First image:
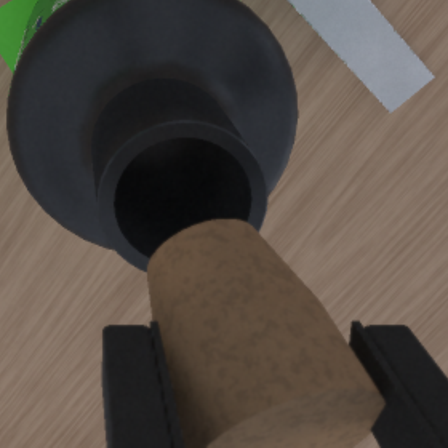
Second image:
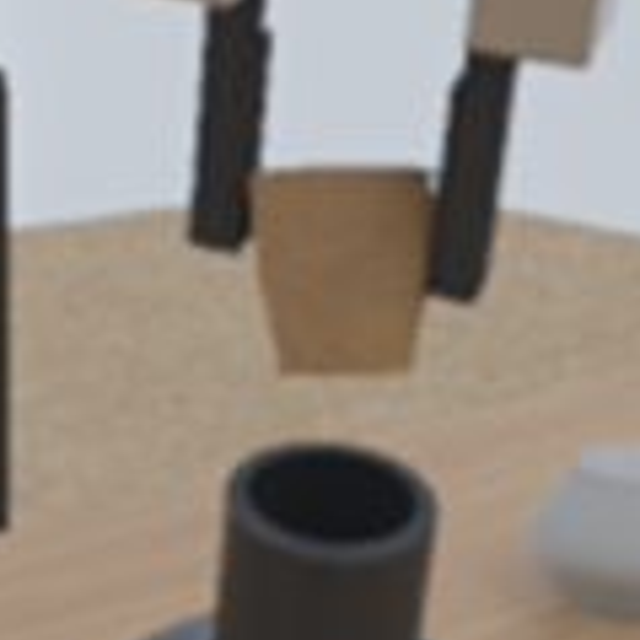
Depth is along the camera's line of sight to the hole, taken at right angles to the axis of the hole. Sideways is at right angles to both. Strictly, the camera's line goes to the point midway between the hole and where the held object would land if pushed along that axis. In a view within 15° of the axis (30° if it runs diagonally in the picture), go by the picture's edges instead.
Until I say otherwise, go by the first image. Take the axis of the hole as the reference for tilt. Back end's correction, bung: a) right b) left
b
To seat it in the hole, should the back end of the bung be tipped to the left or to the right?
left
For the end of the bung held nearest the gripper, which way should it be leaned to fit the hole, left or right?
left
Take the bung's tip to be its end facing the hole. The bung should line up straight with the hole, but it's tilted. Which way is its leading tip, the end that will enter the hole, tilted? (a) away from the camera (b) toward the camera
b
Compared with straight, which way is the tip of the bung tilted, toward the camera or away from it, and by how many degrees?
Toward the camera, 28°
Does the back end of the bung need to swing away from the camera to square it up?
No
